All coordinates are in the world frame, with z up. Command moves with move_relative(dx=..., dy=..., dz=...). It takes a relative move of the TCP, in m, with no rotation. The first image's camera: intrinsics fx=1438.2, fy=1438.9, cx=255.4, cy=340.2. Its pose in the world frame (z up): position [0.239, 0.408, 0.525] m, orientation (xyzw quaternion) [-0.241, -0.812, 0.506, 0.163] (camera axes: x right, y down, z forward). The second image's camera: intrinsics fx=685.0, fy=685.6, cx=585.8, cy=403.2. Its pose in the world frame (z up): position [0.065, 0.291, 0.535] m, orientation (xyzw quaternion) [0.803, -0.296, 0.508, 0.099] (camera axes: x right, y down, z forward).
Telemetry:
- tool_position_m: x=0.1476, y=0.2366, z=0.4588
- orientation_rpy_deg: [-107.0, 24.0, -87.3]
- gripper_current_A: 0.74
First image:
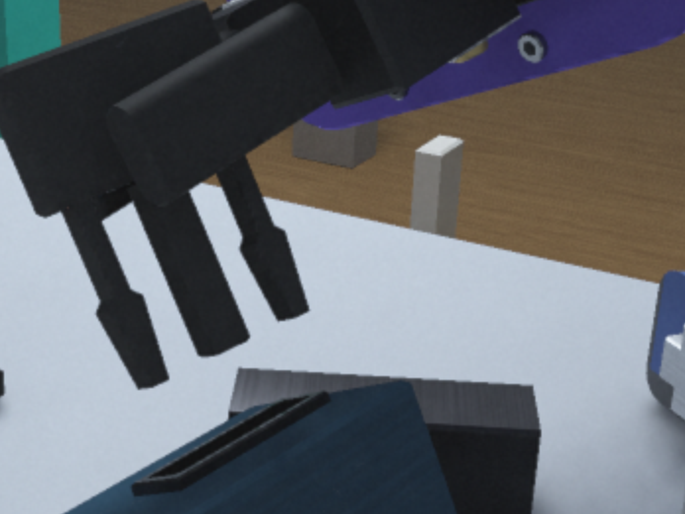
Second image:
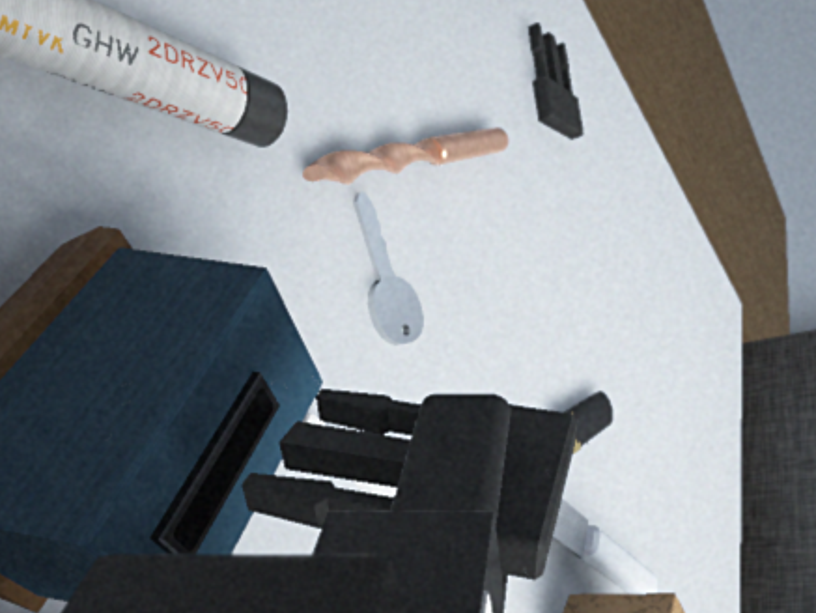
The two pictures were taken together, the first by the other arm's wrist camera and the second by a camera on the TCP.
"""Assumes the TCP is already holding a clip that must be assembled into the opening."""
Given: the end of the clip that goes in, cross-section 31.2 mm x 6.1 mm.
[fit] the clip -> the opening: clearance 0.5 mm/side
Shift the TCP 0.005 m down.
move_relative(dx=0.0000, dy=0.0000, dz=-0.0050)
